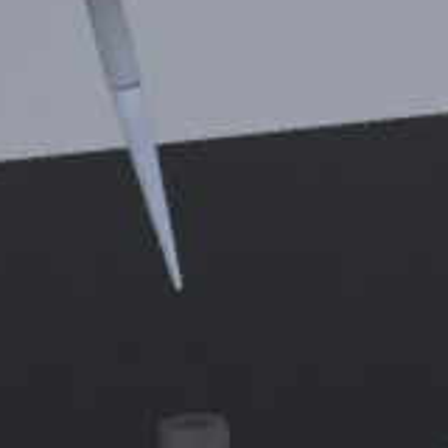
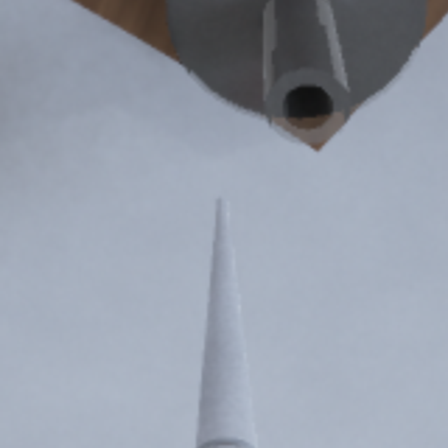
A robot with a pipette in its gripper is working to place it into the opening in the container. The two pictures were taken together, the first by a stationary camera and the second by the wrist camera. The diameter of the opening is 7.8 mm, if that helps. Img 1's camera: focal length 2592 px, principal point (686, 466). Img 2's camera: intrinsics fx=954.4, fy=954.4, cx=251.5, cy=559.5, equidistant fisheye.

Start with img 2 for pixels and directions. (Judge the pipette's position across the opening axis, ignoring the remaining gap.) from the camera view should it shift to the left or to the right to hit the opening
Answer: to the right
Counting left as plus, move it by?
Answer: -12 mm
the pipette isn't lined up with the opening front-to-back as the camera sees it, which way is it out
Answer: back, away from the camera
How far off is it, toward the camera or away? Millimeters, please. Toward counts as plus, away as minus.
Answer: -2 mm
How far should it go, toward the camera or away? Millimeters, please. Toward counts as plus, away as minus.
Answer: +2 mm
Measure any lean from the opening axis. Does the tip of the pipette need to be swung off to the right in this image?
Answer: Yes.
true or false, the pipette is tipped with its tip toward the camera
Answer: true
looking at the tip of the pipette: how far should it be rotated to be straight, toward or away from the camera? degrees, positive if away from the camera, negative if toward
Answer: +11°
